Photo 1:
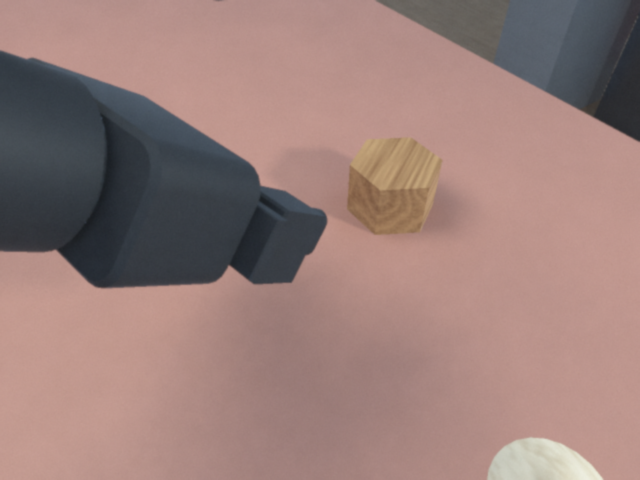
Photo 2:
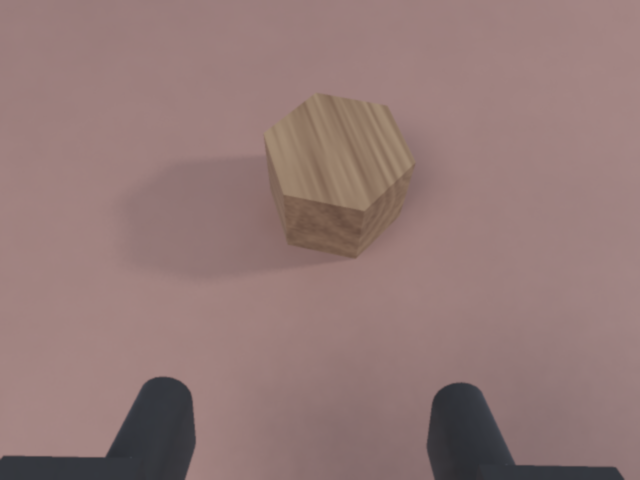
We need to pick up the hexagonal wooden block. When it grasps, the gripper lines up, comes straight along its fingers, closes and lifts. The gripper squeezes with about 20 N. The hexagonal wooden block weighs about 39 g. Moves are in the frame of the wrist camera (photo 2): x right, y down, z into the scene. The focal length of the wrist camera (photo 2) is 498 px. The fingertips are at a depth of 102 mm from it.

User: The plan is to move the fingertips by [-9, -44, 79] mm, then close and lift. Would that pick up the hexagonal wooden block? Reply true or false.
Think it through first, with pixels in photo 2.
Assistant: Open fingertips: [225, 219] and [357, 222]
Their height above the table: 15 mm
Way in: a finger hits the hexagonal wooden block at [365, 214].
Answer: false

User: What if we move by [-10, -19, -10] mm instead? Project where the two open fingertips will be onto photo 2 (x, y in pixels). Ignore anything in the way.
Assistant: [130, 332] and [388, 337]

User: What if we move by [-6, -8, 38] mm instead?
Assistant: [207, 342] and [378, 346]
